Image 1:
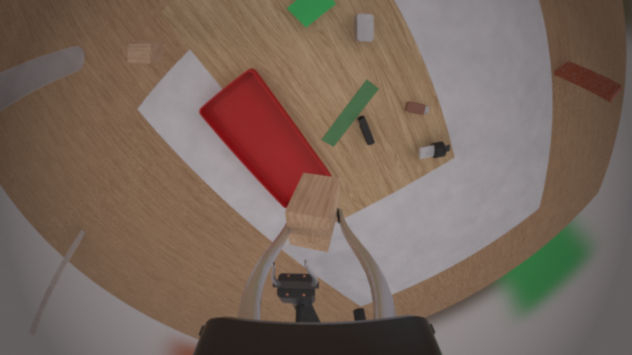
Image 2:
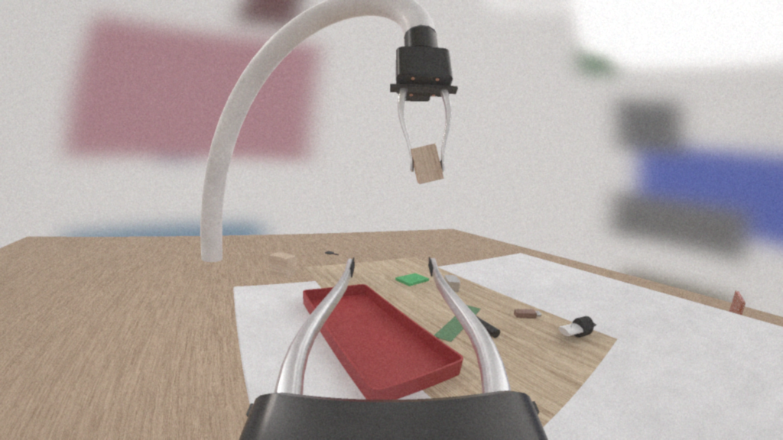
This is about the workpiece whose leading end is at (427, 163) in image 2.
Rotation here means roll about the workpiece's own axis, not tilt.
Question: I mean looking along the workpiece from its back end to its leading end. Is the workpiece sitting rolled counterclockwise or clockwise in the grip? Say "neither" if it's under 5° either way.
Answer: clockwise
